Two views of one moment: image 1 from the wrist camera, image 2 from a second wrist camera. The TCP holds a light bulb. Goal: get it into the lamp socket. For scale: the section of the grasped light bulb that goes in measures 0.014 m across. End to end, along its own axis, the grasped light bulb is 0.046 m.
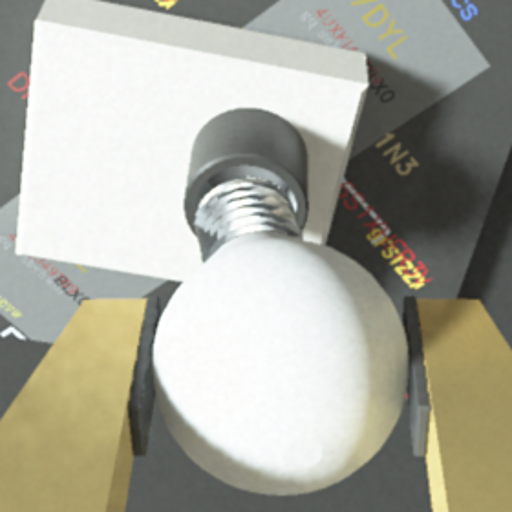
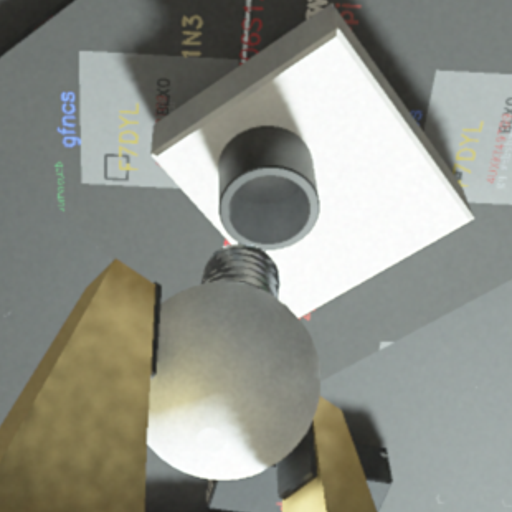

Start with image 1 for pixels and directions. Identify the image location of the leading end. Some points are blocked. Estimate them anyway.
(244, 217)

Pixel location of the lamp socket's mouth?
(245, 209)

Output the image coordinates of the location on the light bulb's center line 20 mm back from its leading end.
(266, 305)

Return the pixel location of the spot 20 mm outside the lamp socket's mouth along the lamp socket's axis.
(240, 288)

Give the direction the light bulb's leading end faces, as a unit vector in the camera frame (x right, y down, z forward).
[-0.17, -0.58, 0.80]

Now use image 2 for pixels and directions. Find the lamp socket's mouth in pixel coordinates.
(269, 210)

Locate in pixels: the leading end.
(242, 276)

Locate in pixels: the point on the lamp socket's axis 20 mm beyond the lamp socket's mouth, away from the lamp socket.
(274, 276)

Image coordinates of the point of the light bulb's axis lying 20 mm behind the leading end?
(230, 338)

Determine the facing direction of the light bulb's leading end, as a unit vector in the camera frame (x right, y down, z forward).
[0.11, -0.50, 0.86]

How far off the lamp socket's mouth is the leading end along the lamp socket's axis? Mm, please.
13 mm

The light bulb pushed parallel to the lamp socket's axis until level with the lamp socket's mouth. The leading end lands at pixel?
(240, 233)

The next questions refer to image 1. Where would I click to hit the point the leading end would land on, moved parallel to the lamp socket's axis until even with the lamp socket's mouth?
(248, 168)

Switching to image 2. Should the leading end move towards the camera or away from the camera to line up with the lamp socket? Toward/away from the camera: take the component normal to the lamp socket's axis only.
Towards

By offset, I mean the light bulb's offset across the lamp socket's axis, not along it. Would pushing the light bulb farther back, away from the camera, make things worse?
Yes

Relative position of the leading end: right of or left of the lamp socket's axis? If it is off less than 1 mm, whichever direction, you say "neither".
Left

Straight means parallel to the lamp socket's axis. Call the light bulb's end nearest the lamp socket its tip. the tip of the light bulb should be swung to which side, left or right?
left

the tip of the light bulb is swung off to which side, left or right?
right

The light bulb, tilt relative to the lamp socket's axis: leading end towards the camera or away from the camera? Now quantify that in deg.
7.5° away

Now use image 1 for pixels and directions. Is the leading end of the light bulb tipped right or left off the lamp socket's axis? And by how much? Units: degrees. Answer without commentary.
9.8° left

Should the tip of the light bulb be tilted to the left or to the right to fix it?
The tip should be tilted to the right.
